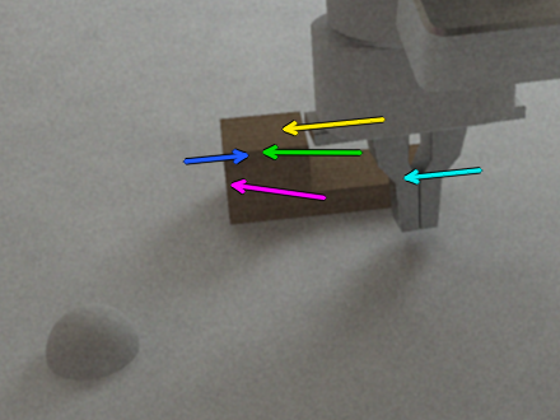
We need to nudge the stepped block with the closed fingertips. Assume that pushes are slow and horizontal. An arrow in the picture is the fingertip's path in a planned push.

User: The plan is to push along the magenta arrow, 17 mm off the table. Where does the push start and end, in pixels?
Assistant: From [323, 197] to [233, 185]

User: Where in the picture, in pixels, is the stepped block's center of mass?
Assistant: [302, 170]

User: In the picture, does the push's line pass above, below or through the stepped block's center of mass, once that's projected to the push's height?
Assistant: Below it

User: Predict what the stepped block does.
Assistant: It slides, and turns clockwise by about 15° (seen from above).
